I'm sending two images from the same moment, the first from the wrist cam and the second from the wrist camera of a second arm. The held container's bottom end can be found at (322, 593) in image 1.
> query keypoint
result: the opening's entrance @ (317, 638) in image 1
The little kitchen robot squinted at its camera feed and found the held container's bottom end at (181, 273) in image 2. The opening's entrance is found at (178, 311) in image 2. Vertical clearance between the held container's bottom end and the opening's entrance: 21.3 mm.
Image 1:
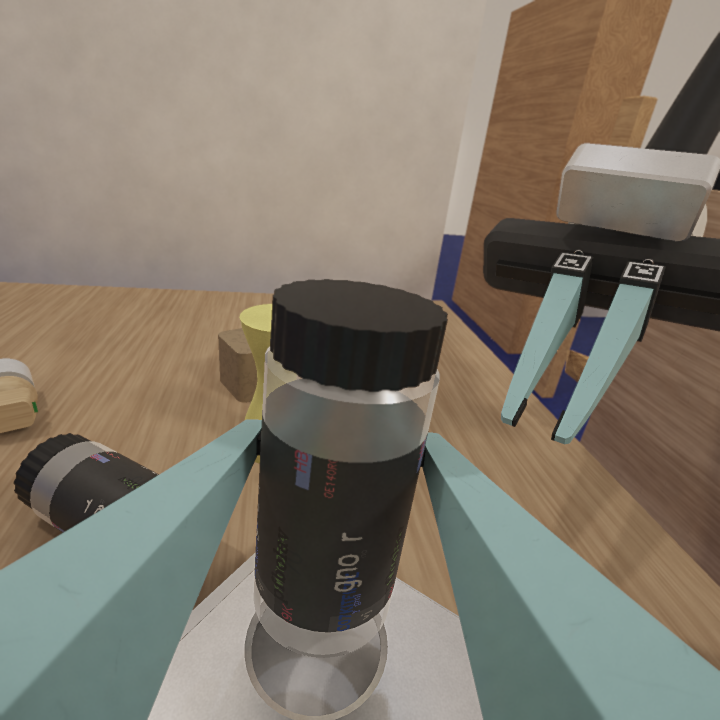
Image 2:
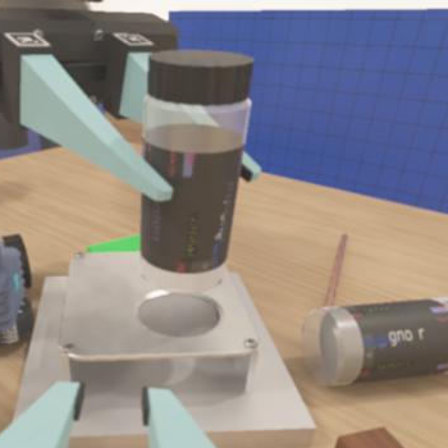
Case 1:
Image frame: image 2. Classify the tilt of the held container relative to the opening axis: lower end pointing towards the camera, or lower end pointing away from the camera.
away

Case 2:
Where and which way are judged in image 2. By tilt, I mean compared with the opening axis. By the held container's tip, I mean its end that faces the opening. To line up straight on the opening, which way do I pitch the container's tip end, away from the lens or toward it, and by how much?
Toward the lens, 4°

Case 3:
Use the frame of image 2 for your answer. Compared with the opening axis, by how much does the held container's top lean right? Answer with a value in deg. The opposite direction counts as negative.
+1
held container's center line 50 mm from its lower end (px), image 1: (341, 452)
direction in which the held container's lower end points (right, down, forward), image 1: [-0.13, 0.91, 0.39]
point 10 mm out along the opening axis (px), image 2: (179, 293)
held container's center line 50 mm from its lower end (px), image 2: (191, 166)
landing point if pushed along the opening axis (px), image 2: (179, 312)
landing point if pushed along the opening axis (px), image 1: (317, 637)

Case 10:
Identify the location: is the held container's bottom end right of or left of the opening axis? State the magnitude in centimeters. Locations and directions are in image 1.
0.0 cm

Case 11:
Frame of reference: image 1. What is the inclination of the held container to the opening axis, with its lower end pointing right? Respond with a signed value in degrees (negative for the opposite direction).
-1
